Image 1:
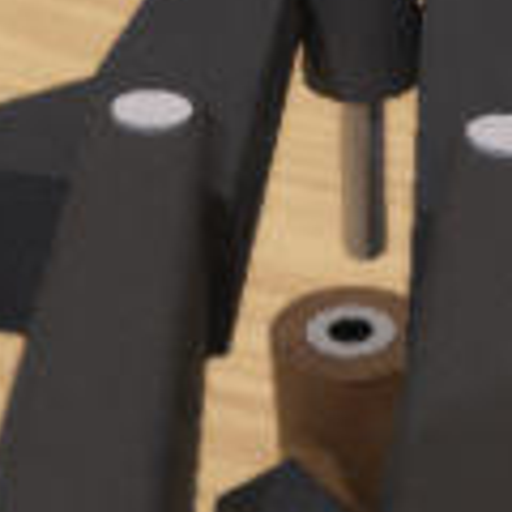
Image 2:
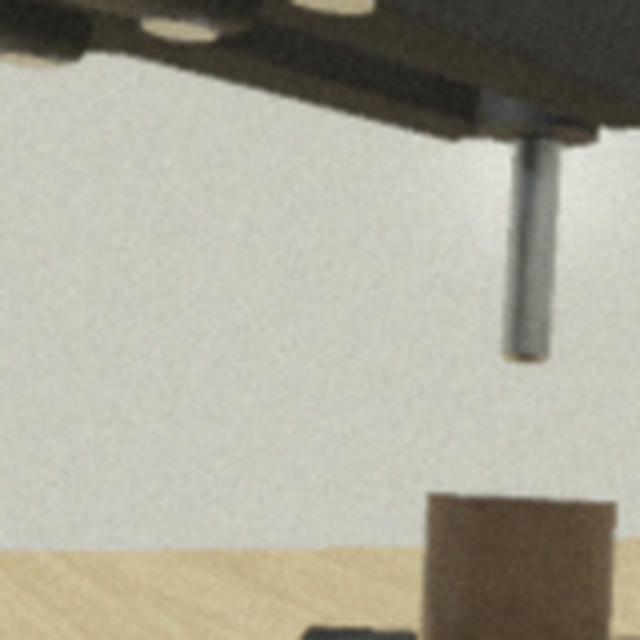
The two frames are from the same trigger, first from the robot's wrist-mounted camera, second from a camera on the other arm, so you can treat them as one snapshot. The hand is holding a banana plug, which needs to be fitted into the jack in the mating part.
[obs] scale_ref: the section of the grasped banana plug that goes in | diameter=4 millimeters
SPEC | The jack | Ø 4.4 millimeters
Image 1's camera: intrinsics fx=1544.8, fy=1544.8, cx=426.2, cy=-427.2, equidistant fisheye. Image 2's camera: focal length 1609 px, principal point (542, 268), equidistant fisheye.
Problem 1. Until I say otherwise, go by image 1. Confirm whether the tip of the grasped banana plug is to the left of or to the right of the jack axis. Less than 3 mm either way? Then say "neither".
neither

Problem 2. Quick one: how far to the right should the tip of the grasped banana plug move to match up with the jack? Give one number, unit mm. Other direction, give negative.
-1.6

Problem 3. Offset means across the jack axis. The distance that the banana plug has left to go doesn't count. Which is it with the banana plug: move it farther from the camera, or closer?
Move it farther from the camera, 2.4 mm.

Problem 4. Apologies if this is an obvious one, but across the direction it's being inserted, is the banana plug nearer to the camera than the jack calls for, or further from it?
nearer

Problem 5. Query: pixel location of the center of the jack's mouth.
(350, 330)

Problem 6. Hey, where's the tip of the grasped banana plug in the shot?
(365, 253)

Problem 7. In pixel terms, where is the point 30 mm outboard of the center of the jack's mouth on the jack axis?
(337, 47)

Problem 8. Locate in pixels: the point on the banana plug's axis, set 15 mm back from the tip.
(362, 107)

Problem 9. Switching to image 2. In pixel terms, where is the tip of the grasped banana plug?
(524, 363)

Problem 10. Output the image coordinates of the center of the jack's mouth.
(522, 497)

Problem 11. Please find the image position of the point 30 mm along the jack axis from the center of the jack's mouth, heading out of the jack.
(540, 126)

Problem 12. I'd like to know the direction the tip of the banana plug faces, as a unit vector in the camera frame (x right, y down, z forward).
[-0.06, 0.99, -0.12]

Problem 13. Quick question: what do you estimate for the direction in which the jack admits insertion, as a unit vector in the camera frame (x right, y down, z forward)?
[-0.05, 0.99, -0.14]

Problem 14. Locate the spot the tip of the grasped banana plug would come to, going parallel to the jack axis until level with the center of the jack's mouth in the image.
(518, 496)

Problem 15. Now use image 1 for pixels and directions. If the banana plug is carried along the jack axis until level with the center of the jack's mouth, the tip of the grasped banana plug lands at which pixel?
(369, 344)

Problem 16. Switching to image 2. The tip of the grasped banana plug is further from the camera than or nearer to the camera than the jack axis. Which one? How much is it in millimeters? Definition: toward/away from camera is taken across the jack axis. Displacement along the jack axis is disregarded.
2.9 mm nearer
